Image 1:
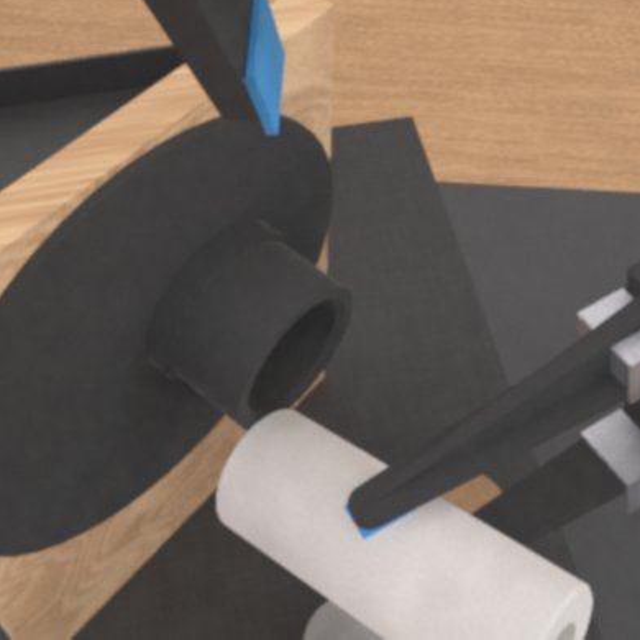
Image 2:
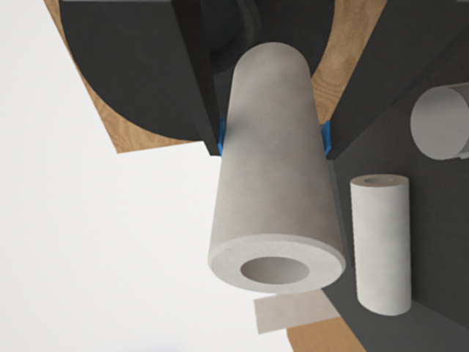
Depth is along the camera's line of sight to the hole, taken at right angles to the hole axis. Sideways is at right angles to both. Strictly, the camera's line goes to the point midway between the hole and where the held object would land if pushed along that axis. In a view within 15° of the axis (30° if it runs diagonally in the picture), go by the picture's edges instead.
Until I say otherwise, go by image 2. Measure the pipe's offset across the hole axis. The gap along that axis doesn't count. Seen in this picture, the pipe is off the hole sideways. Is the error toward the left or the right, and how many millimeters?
Toward the right, 20.6 mm
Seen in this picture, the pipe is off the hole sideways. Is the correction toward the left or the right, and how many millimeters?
Toward the left, 20.6 mm
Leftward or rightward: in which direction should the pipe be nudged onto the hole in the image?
Leftward
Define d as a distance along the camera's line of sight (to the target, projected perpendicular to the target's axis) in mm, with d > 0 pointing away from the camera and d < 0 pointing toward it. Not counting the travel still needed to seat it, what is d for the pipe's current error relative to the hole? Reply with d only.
31.7
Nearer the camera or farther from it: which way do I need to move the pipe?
Nearer the camera.
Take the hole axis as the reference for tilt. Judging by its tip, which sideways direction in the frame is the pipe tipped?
Right
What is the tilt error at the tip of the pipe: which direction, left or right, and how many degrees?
Right, 14°
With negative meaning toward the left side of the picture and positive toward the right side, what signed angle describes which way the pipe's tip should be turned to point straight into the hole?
-14°
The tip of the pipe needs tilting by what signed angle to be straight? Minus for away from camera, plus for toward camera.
+6°
